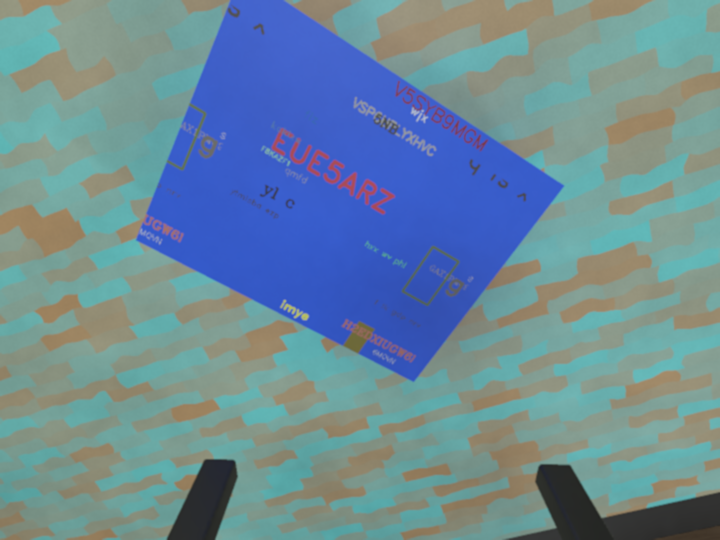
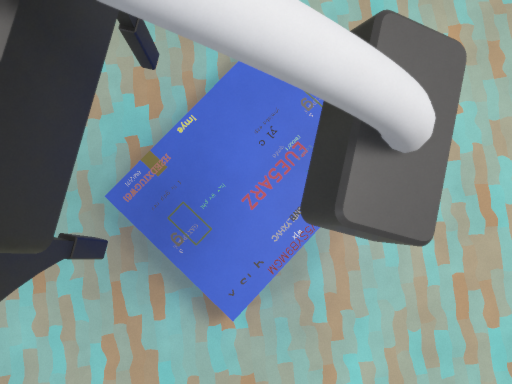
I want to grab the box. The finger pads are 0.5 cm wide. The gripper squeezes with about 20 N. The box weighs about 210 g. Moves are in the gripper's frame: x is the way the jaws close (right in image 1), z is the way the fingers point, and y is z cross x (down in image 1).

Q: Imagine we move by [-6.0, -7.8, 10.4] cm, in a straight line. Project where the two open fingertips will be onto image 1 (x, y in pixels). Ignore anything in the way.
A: [160, 161] and [345, 162]

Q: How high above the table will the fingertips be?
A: 2.8 cm

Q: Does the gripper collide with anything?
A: Yes.

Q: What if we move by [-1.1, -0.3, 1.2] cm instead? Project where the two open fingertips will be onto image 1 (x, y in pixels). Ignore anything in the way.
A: [214, 430] and [487, 433]

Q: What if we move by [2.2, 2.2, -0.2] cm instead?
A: [312, 528] and [598, 533]

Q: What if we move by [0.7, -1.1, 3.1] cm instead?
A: [280, 373] and [527, 376]

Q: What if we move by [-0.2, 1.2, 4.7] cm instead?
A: [271, 396] and [482, 398]
